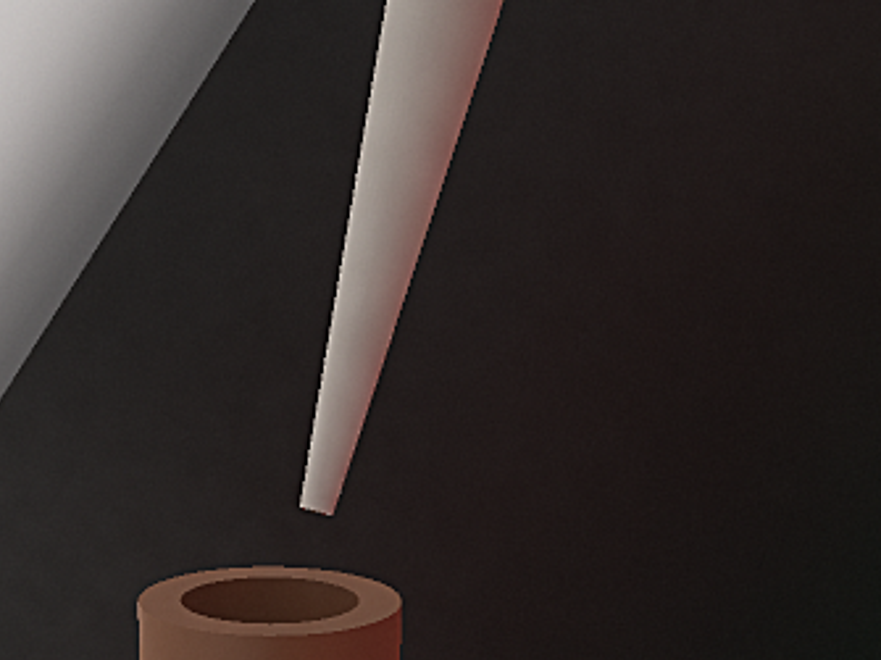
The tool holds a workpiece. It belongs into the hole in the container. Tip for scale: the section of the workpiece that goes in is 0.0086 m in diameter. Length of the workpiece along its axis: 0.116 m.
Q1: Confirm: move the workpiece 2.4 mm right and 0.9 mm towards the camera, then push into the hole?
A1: No. That move goes the wrong way. Tilt the workpiece's tail end 13.8 degrees left and 14.9 degrees towards the camera, pivoting on its tip. Move the workpiece 2.4 mm left and 0.9 mm towards the camera. Then guide it straight in.
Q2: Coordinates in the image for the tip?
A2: (316, 511)
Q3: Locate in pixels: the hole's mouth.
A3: (269, 599)
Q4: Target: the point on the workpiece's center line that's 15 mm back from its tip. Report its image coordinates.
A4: (389, 218)
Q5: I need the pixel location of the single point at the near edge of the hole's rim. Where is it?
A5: (268, 623)
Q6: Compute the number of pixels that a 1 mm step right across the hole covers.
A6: 19.3
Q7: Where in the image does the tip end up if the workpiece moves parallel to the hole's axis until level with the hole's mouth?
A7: (315, 595)
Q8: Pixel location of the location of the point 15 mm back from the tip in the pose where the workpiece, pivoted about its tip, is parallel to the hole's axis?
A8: (319, 206)
